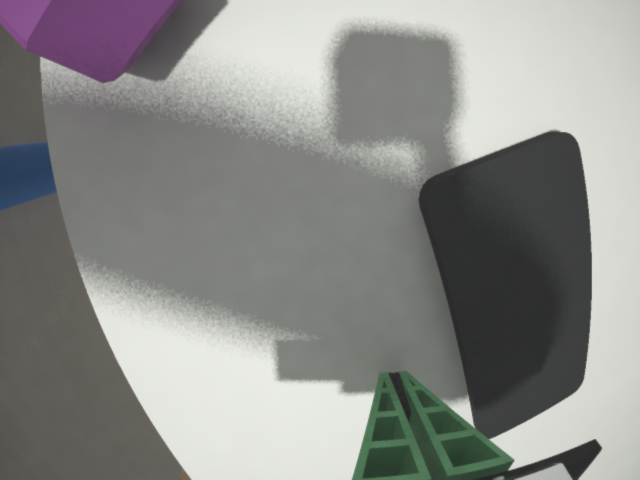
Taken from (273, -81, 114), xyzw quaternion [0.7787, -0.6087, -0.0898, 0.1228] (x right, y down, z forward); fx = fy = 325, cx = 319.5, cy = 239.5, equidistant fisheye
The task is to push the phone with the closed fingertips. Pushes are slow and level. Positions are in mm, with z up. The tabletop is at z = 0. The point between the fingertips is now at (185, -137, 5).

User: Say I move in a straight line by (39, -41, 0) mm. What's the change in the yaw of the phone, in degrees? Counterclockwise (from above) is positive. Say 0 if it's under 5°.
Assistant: -11
